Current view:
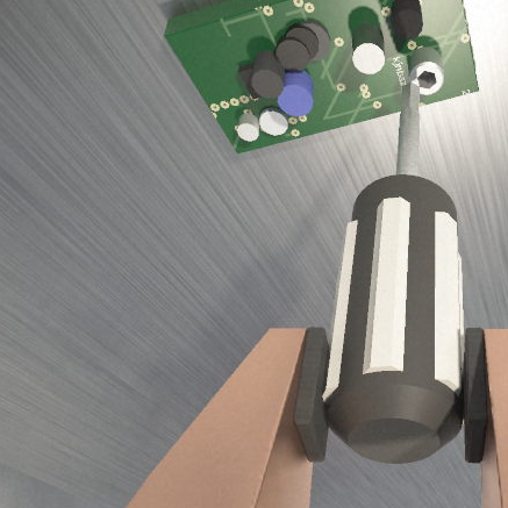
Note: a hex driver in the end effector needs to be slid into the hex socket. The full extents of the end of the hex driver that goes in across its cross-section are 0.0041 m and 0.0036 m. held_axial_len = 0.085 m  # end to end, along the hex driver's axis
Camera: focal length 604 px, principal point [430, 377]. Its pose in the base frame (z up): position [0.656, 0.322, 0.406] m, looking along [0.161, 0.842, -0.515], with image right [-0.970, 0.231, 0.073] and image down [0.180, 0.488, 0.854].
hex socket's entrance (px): [426, 80]
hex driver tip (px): [411, 90]
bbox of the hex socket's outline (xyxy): [417, 70, 436, 89]
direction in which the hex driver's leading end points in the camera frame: [0.01, -0.81, 0.58]
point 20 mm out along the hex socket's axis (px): [434, 140]
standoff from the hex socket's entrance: 3.2 mm
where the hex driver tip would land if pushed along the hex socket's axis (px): [410, 81]
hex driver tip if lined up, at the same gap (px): [427, 88]

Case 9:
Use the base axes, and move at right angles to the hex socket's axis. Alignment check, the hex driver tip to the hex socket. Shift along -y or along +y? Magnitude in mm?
+y, 0.6 mm

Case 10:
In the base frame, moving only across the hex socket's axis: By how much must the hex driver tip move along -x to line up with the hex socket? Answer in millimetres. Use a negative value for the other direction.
+3.5

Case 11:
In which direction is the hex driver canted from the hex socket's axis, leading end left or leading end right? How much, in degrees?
right, 4°

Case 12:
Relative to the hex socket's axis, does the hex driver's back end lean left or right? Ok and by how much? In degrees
left, 4°

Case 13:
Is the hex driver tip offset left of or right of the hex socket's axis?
left

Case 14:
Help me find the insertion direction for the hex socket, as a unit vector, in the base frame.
[0.00, 0.00, -1.00]

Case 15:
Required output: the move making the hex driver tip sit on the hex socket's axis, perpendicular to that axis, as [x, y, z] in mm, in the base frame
[-3.5, 0.6, 0.0]

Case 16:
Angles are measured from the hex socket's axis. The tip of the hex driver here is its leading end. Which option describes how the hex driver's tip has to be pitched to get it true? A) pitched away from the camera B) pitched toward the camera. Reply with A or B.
B

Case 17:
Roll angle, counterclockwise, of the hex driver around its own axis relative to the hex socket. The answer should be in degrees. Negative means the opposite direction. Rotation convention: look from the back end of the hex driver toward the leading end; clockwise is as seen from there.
-13

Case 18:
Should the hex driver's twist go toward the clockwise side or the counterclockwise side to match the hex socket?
counterclockwise
